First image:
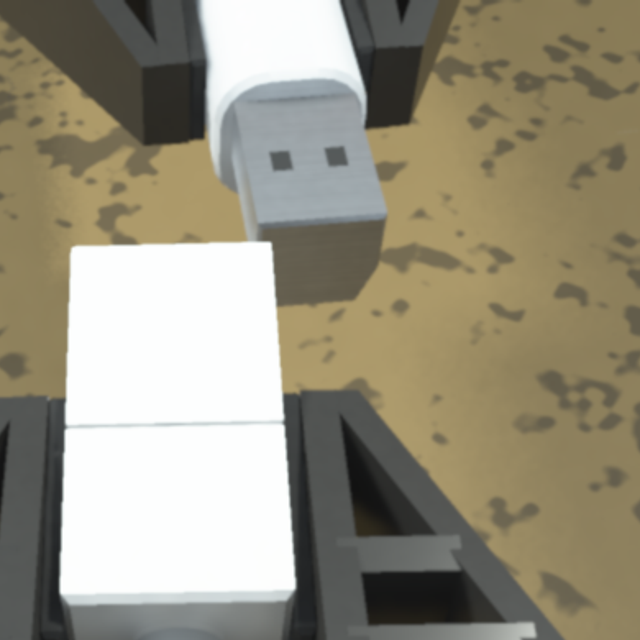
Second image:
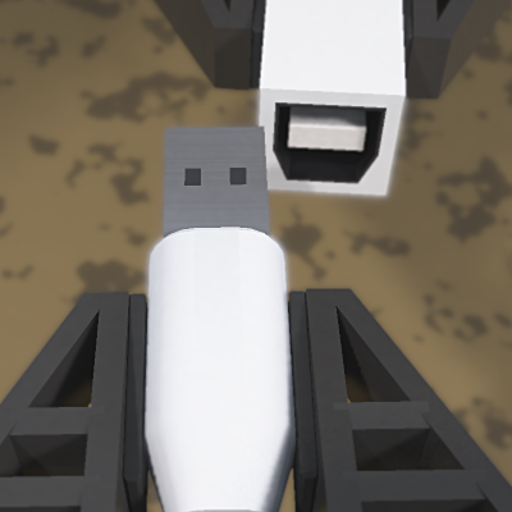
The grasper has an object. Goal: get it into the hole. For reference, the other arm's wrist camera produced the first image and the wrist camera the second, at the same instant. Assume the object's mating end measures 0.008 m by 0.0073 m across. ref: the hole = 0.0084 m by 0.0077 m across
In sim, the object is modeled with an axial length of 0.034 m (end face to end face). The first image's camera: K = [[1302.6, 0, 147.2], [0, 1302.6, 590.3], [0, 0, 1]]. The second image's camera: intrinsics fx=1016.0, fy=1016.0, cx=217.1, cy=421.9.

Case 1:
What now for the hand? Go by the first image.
Swing the object's back end 5.2° right, pivoting on its tip. Shift the object 9 mm left. Then push it straight in.
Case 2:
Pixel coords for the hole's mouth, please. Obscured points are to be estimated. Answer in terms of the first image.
x=172, y=308
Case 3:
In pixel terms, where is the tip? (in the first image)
x=318, y=265
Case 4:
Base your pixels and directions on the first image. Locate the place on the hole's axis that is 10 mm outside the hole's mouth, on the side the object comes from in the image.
x=170, y=194
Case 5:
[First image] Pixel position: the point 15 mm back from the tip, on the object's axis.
x=283, y=112
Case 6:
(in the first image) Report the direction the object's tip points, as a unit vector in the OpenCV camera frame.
[0.09, 0.84, -0.53]
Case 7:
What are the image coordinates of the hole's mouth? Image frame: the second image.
x=326, y=144
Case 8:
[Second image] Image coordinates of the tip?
x=215, y=158
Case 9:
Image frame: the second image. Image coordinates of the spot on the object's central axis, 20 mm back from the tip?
x=218, y=354
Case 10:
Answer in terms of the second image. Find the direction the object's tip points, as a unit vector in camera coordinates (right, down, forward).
[-0.01, -0.86, 0.52]
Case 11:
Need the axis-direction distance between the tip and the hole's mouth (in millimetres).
3
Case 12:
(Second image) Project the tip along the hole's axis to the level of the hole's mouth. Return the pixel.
x=217, y=134
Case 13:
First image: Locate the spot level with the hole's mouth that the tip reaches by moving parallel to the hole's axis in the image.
x=321, y=300
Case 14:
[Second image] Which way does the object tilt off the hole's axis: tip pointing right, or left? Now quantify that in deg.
5.1° left
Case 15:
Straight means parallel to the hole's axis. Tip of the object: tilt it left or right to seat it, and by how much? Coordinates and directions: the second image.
Right by 5.1°
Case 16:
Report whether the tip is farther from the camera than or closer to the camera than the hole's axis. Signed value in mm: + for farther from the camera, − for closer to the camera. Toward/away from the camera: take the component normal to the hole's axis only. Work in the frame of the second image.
0
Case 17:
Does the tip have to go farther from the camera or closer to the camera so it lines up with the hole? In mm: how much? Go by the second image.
0 mm
